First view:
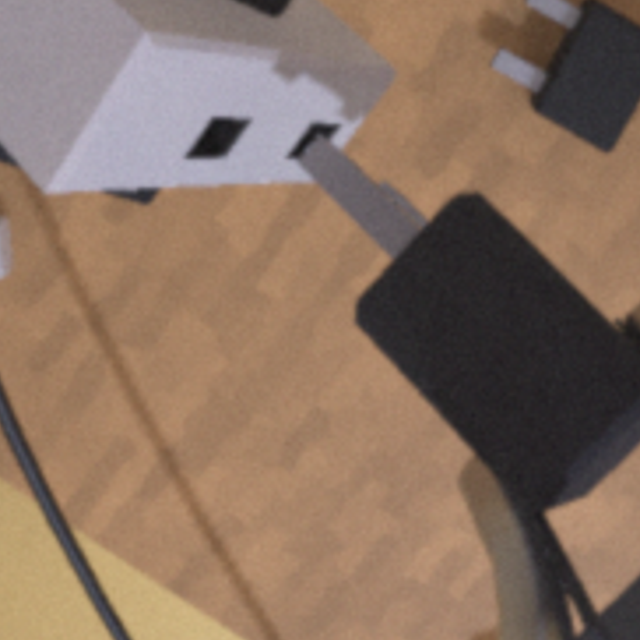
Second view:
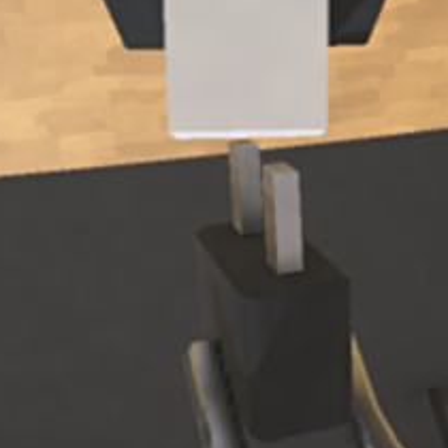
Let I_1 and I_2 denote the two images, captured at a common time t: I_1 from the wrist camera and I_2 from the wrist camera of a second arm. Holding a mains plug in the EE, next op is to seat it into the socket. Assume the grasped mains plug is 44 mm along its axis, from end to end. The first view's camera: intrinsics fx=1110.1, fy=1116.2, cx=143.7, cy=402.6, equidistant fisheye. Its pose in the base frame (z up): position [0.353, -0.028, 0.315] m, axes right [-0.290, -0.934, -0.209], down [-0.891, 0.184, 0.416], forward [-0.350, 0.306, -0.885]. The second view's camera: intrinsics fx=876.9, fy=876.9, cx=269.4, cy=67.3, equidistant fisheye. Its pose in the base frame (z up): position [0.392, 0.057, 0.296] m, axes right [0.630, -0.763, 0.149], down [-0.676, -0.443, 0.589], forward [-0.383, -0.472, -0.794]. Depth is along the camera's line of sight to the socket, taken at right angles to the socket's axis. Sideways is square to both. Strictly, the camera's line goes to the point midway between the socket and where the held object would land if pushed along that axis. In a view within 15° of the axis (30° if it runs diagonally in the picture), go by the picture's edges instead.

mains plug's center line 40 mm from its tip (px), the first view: (594, 426)
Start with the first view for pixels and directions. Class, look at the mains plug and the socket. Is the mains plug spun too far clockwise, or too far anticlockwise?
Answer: clockwise
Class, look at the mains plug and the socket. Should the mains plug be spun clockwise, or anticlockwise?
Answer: anticlockwise
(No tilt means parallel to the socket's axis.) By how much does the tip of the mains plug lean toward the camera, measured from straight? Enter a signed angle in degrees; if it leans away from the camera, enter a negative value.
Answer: -3°
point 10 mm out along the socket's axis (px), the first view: (324, 195)
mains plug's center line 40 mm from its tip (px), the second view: (272, 369)
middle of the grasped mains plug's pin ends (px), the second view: (260, 153)
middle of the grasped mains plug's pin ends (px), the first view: (350, 176)
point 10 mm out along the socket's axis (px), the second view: (237, 149)
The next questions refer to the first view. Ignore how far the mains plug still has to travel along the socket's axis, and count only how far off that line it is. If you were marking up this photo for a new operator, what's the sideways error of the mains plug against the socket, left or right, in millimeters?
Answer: Right, 4 mm
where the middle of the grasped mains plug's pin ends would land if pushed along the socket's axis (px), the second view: (258, 89)
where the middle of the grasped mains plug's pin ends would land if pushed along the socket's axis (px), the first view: (289, 115)
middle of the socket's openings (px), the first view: (270, 139)
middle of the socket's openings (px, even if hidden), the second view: (235, 90)
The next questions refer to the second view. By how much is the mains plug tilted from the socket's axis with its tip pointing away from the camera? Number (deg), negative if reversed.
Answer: 3
